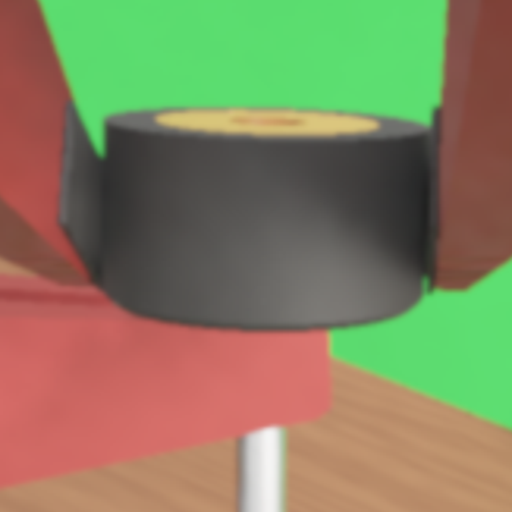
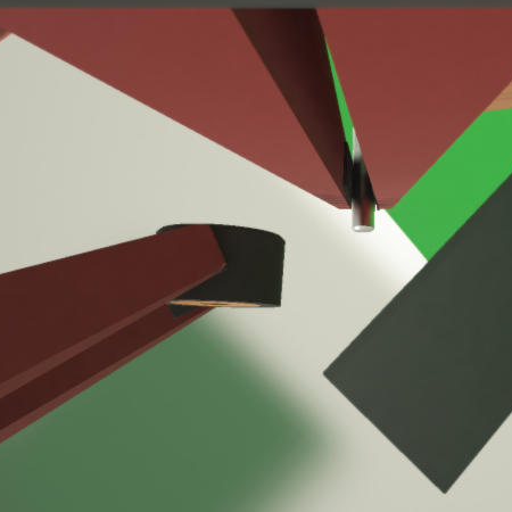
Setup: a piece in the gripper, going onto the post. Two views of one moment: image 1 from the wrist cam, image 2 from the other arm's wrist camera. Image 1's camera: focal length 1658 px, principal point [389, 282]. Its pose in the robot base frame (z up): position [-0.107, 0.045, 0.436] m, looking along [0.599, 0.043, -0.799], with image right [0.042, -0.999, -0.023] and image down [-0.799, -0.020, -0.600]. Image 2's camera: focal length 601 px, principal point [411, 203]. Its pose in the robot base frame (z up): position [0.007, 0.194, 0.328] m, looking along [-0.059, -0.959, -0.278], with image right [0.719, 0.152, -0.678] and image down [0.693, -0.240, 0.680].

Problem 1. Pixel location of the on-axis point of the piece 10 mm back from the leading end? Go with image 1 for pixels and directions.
[266, 181]

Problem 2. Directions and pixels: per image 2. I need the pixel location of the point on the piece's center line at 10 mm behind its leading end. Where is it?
[218, 280]

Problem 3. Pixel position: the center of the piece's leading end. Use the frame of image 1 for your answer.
[264, 299]

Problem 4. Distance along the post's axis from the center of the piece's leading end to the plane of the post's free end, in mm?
0.9 mm

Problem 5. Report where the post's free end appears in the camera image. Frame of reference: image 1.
[260, 254]

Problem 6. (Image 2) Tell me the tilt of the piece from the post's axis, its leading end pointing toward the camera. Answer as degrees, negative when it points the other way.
+1

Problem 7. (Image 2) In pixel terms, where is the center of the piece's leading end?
[222, 234]

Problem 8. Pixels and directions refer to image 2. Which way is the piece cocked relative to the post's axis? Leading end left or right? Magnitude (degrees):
1 deg right

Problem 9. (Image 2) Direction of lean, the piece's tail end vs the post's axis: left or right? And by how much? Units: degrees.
1 deg left

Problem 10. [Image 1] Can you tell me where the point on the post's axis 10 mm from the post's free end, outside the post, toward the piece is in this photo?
[260, 156]

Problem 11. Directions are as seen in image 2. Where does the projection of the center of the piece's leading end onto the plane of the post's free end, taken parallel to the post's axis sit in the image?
[223, 230]

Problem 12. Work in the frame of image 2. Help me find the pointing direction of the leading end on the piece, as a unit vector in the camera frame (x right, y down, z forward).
[0.02, -0.97, 0.22]

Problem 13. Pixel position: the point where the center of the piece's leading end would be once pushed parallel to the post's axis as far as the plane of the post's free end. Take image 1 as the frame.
[264, 309]

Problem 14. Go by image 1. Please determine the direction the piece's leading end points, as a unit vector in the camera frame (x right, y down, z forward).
[-0.03, 0.98, 0.19]

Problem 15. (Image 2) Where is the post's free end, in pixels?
[362, 231]

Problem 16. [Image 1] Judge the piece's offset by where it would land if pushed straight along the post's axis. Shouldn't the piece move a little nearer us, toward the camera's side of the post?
No

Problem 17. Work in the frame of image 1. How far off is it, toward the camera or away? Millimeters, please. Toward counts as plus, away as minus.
+30.3 mm
